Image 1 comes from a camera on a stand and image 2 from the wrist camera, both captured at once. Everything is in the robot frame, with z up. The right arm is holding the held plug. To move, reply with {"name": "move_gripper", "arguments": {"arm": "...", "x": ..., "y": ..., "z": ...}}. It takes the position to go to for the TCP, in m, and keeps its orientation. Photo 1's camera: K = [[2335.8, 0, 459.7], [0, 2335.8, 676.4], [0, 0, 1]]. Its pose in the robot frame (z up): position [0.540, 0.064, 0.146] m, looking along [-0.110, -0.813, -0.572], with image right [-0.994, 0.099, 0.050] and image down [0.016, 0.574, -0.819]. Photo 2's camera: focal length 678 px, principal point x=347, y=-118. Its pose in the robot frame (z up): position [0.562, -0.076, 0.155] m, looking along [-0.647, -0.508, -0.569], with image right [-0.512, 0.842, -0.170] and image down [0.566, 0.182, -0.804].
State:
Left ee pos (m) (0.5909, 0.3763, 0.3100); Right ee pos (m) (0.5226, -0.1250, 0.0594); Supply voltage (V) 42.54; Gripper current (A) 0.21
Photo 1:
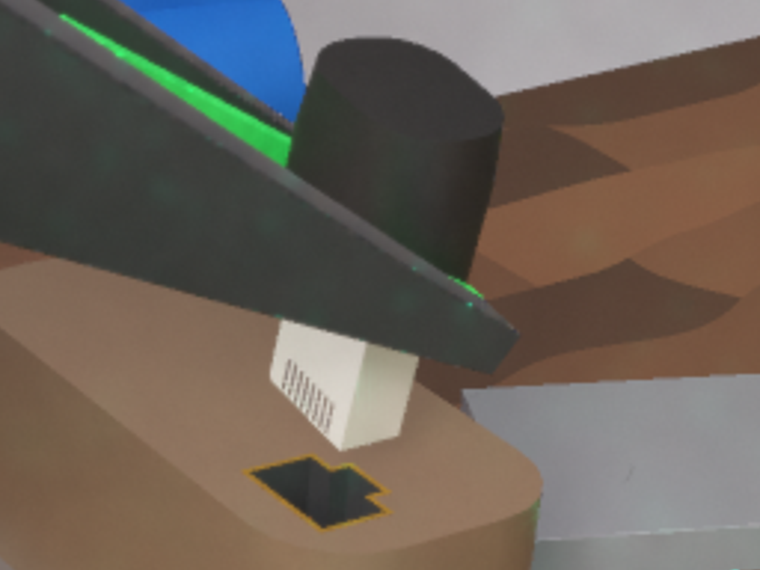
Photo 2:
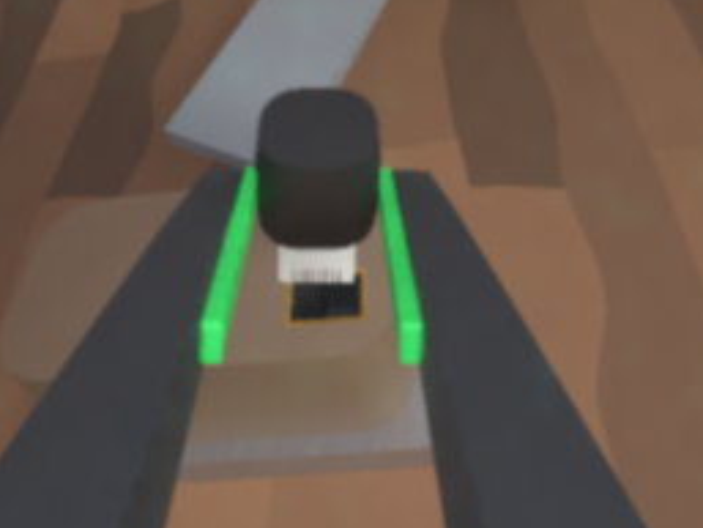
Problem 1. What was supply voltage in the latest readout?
42.54 V
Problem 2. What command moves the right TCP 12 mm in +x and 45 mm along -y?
{"name": "move_gripper", "arguments": {"arm": "right", "x": 0.5346, "y": -0.1700, "z": 0.0594}}
